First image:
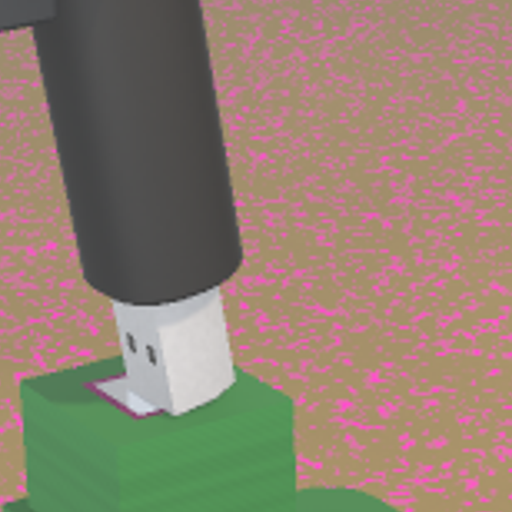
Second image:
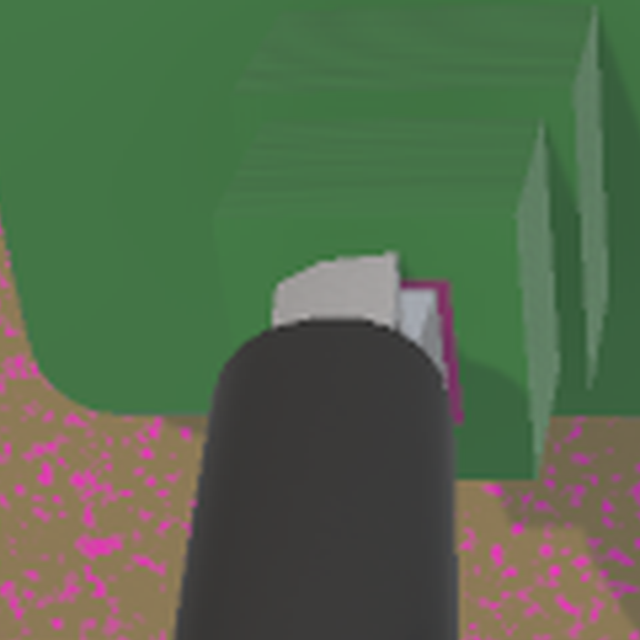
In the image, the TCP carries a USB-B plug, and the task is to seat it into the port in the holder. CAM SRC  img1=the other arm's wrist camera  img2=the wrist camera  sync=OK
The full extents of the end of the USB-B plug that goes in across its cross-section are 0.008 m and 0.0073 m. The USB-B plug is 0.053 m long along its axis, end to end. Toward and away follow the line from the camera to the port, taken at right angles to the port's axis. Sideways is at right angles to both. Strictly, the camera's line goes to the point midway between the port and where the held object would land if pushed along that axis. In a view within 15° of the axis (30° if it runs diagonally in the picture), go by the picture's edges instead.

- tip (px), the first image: x=186, y=389
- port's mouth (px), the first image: x=154, y=390
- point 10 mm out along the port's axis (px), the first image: x=149, y=287
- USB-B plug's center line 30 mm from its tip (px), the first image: x=127, y=78
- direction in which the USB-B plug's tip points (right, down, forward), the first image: [0.20, 0.82, 0.54]
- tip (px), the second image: x=344, y=315
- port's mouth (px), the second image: x=378, y=353
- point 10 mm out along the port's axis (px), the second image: x=345, y=448
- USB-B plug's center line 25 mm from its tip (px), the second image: x=324, y=574
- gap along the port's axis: 0.7 mm
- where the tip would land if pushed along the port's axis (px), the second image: x=346, y=309
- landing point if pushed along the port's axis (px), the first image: x=186, y=396

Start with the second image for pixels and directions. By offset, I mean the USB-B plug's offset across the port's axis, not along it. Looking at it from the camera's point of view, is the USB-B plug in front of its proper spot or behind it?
front

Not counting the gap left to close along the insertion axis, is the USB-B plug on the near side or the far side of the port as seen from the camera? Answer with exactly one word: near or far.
near

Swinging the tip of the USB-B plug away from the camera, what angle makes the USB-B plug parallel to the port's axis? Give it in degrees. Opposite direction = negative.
-4

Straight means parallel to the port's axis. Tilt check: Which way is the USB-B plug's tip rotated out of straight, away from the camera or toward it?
The tip is rotated 4° away from the camera.

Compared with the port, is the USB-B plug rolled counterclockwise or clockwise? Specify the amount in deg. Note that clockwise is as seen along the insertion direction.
counterclockwise, 1°

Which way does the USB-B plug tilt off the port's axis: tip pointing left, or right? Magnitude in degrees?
left, 8°

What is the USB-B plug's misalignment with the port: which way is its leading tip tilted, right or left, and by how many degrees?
Left, 8 degrees

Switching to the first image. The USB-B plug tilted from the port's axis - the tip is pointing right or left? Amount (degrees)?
right, 8°

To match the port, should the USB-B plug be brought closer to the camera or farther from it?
Farther

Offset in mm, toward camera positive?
1.9 mm
